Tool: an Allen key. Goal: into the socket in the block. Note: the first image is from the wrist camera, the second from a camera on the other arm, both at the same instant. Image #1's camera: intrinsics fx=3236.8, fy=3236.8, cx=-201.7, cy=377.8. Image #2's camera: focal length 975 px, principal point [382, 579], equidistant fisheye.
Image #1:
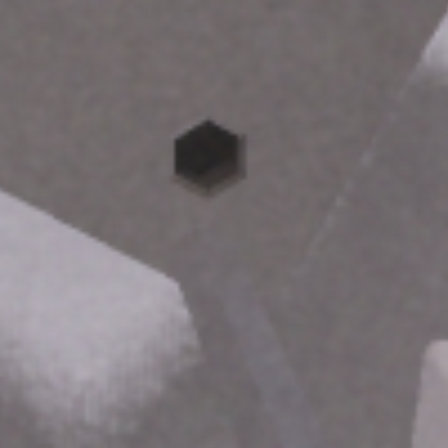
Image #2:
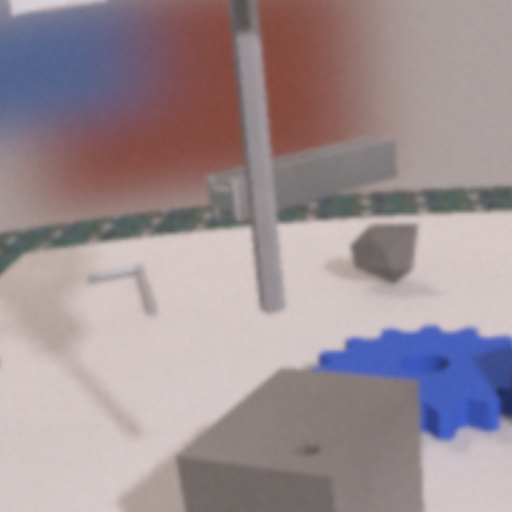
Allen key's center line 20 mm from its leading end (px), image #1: [250, 368]
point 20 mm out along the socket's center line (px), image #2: [293, 329]
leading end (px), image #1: [204, 259]
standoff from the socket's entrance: 23.4 mm
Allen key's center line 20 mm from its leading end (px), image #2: [259, 177]
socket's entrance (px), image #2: [305, 449]
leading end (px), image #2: [273, 310]
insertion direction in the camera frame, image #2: [0.06, 0.82, 0.56]
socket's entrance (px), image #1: [207, 156]
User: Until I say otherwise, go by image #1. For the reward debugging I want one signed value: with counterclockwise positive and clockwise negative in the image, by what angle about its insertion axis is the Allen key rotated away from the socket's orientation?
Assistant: 23°
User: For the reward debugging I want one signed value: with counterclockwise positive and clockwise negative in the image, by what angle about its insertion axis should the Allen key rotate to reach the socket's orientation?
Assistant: -23°
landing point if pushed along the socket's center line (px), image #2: [288, 451]
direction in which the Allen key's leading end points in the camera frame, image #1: [0.02, -0.28, 0.96]
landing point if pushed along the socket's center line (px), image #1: [162, 159]
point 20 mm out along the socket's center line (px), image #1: [248, 240]
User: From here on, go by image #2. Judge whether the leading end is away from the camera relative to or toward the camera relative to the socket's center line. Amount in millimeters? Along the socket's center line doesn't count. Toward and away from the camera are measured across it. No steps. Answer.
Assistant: 0.1 mm toward
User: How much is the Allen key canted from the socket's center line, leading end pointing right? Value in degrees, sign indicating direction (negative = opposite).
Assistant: 0
